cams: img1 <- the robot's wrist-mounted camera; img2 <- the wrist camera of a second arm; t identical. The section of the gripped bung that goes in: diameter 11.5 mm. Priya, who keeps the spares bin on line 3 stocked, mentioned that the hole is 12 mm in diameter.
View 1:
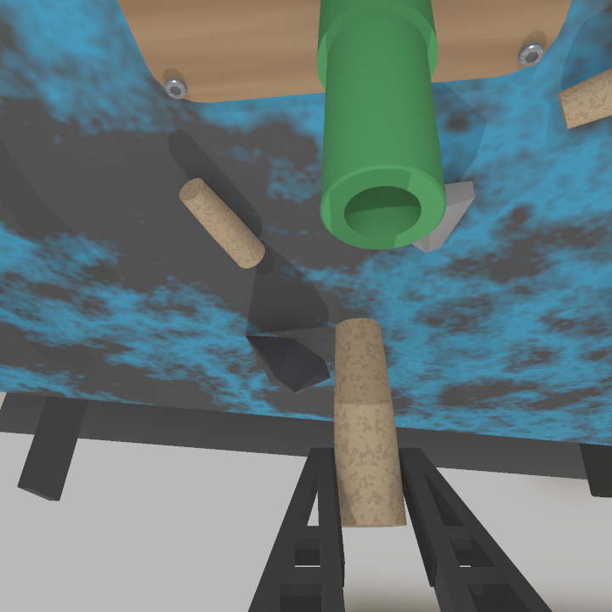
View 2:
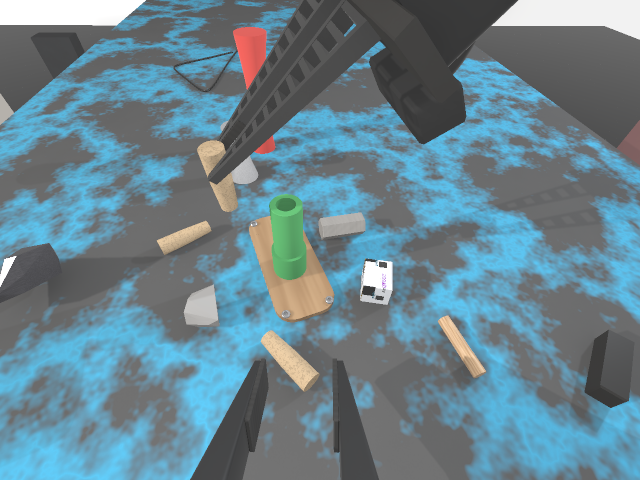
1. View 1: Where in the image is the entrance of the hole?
[382, 213]
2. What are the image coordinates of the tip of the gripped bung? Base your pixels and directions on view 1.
[357, 327]
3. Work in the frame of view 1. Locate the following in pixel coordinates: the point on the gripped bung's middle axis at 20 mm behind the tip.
[364, 423]
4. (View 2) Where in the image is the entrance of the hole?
[285, 204]
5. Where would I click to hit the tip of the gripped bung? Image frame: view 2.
[229, 205]
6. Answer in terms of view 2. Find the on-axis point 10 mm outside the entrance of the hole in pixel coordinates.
[284, 190]
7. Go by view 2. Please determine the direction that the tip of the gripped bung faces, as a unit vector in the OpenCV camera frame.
[0.01, 0.62, 0.78]
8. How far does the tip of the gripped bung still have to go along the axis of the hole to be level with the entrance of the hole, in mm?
4 mm
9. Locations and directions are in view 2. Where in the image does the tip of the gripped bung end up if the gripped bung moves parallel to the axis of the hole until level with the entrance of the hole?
[231, 210]
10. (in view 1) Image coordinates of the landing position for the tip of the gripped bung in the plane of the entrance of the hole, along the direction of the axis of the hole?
[357, 311]
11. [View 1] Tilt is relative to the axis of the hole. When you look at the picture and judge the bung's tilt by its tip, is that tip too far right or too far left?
The tip is too far left.
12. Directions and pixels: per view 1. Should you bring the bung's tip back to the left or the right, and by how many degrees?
The right, 3°
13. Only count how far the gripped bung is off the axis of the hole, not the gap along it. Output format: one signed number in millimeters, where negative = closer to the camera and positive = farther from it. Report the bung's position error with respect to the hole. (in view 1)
31
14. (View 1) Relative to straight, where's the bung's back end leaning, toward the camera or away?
It's leaning away from the camera.
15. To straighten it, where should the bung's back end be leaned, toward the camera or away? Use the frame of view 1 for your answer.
It should be leaned toward the camera.
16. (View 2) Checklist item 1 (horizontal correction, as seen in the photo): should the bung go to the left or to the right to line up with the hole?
Right
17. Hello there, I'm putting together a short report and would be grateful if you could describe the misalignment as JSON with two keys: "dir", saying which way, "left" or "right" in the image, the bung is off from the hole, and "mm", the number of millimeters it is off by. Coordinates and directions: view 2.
{"dir": "left", "mm": 31}
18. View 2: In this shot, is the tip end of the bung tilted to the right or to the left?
It's tilted to the right.
